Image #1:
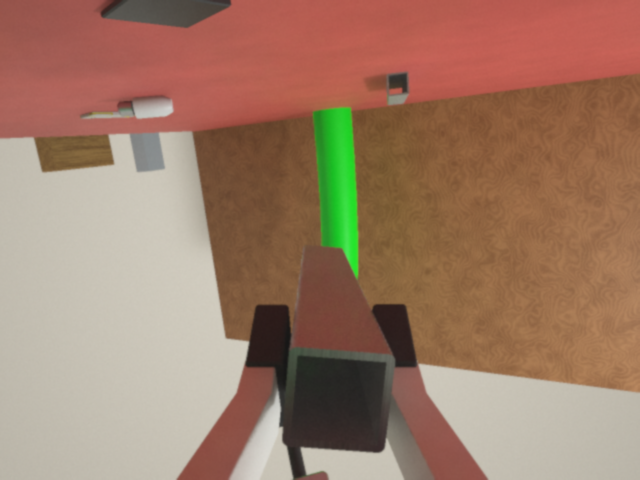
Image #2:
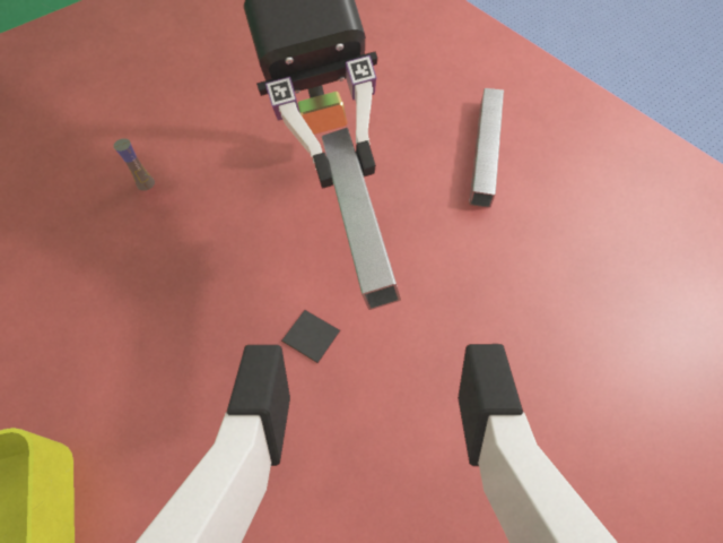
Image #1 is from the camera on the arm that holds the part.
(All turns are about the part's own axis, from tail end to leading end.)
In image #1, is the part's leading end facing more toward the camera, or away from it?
Away

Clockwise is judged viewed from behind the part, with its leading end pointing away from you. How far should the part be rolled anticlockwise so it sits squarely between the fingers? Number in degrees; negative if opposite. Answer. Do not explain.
+5.7
